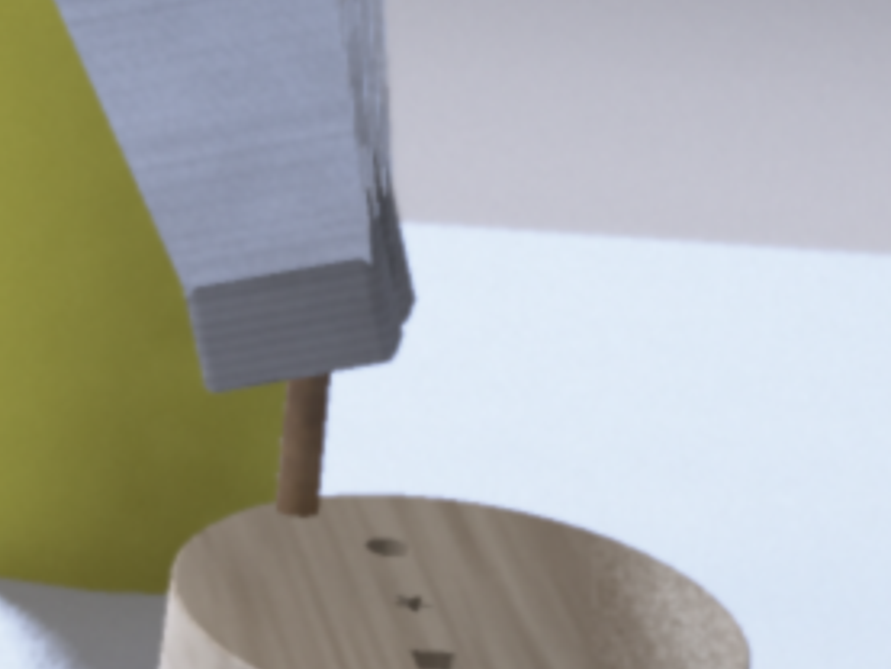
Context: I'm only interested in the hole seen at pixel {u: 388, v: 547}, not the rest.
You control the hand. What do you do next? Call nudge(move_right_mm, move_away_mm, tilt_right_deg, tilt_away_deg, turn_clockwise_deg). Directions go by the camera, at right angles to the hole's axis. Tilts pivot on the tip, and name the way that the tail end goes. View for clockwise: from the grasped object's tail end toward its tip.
nudge(9.2, 5.6, 2, -6, 0)
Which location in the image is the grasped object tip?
[297, 510]
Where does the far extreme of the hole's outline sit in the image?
[389, 538]
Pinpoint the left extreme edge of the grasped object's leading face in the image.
[275, 508]
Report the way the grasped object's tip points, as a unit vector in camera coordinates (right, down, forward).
[-0.07, 0.98, 0.19]
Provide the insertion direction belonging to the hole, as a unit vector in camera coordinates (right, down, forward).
[-0.10, 0.95, 0.29]
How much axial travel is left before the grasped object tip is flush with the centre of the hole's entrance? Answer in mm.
4.8 mm
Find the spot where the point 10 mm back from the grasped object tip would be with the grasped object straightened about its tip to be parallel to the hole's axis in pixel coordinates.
[310, 414]
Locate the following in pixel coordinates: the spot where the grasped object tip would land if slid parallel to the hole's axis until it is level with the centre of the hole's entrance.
[291, 556]
